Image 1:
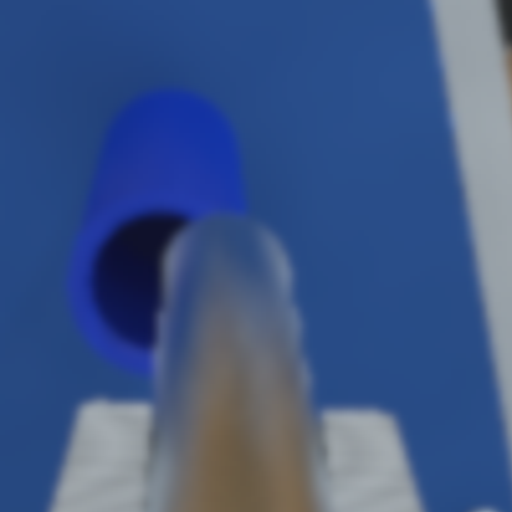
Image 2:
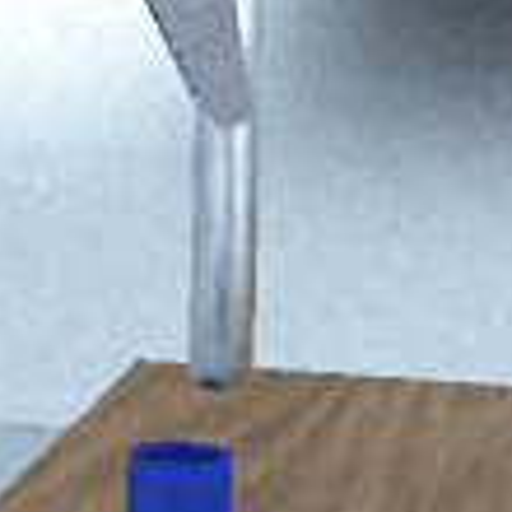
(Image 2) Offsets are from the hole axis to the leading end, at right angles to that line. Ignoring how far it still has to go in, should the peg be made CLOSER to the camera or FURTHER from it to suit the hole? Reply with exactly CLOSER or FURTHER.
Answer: FURTHER
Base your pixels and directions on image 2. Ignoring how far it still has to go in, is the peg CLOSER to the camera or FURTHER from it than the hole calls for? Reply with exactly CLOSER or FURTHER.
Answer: CLOSER
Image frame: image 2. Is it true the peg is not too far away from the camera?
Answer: Yes
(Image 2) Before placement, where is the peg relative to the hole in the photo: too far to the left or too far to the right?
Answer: It's too far to the right.
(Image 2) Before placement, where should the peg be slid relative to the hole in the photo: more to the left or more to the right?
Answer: It should be slid more to the left.
